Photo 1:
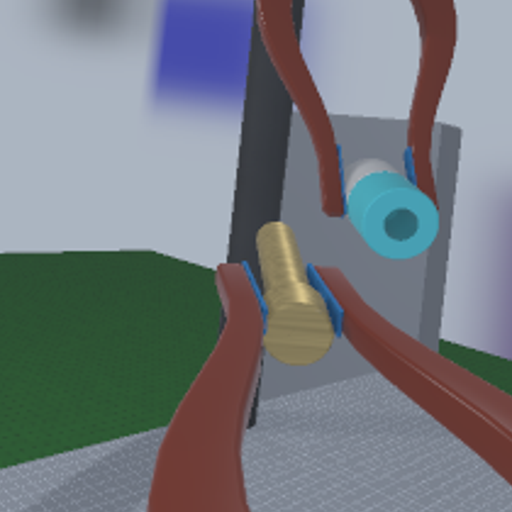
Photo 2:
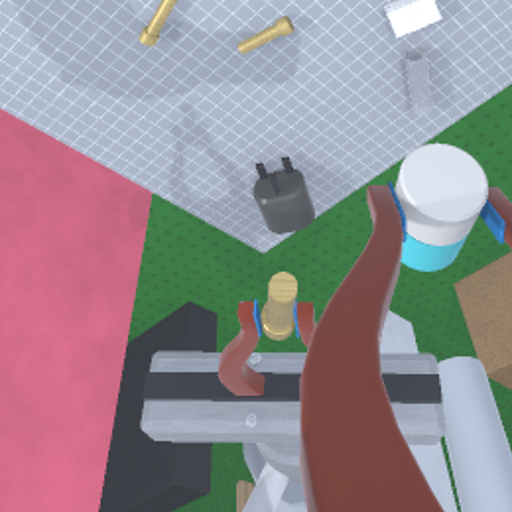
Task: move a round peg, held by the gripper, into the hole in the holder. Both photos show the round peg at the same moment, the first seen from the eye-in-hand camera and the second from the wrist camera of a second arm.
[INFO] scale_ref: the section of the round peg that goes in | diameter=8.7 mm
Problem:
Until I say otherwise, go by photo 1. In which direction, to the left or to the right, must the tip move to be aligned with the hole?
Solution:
Right
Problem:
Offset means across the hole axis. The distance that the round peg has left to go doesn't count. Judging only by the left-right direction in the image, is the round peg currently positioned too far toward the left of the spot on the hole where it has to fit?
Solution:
Yes
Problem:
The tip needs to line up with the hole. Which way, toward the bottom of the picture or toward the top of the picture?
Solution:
Down
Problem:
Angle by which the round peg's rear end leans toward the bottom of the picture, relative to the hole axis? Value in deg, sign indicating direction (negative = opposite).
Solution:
2.4
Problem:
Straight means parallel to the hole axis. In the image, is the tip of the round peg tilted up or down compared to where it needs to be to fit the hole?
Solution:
up
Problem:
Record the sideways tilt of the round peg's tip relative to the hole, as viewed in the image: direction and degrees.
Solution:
Right, 3.6°
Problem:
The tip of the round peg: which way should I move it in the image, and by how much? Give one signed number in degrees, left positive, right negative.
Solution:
3.6°
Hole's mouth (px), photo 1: [400, 224]
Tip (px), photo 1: [275, 239]
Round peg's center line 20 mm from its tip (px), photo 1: [285, 281]
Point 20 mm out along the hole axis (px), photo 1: [429, 254]
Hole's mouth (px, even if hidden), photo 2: [422, 234]
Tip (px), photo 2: [283, 286]
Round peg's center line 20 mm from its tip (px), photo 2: [280, 305]
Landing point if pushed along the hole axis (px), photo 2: [281, 249]
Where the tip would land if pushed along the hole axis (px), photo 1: [259, 200]
